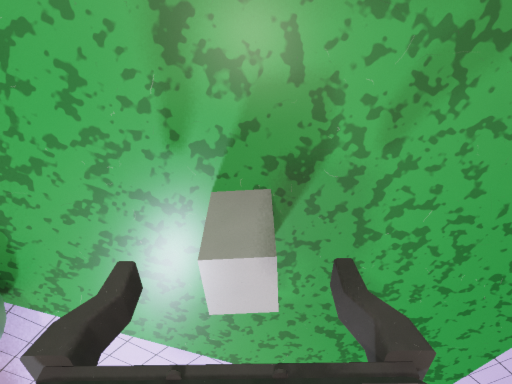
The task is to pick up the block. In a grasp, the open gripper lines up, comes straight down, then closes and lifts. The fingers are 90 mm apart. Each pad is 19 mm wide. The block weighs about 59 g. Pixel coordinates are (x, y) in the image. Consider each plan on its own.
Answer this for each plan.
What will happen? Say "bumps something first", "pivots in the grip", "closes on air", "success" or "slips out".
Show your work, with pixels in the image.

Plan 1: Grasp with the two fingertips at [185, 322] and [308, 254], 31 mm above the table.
Way in: clear.
The fingers overlap it by 23 mm from their tips.
They meet a corner or a slope.
That's too steep for friction to hold.
Answer: slips out

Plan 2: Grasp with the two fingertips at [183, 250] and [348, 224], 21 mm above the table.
Way in: clear.
The fingers overlap it by 33 mm from their tips.
Width at the pads: 33 mm
Once gripped, the pads press on it head-on.
Weight: about 59 g
Center of mass: [242, 247], 1 mm horizontally from the middle of where it's gripped
The pads can hold that.
Answer: success
